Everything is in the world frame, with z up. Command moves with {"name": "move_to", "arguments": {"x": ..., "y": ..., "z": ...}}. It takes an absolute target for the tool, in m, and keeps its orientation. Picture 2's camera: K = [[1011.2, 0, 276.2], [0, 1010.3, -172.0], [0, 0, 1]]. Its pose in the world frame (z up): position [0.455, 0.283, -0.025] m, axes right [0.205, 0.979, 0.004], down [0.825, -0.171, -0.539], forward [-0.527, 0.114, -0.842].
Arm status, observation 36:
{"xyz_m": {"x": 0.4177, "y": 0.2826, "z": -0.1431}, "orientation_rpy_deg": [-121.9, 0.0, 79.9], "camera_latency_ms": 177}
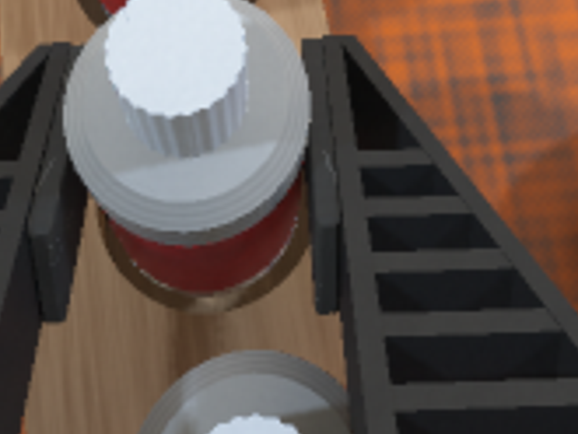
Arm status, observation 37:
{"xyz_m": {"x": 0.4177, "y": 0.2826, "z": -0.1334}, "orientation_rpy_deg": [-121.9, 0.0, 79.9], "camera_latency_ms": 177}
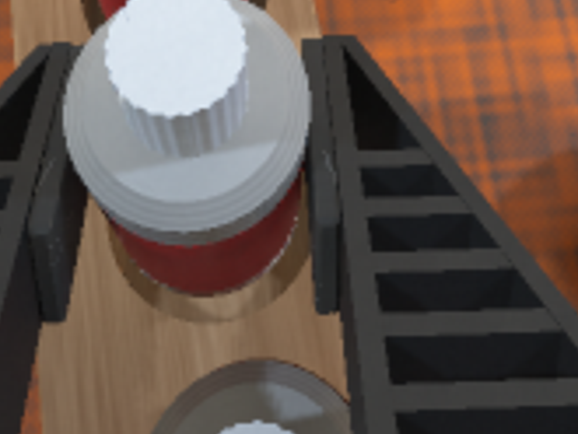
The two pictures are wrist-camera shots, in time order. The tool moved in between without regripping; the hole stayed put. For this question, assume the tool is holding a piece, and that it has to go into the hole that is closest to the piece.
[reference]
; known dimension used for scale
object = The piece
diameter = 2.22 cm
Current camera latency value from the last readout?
177 ms
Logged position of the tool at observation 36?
{"x": 0.4177, "y": 0.2826, "z": -0.1431}
